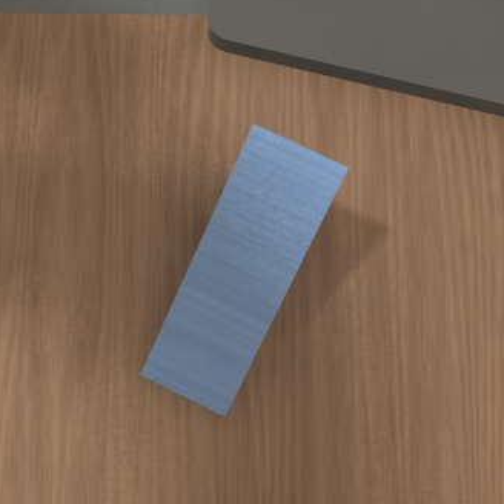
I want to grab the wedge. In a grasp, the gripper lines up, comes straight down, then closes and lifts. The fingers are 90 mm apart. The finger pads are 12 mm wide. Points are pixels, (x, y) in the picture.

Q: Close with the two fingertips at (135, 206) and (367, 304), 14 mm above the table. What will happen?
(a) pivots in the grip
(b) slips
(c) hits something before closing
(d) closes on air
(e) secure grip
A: e
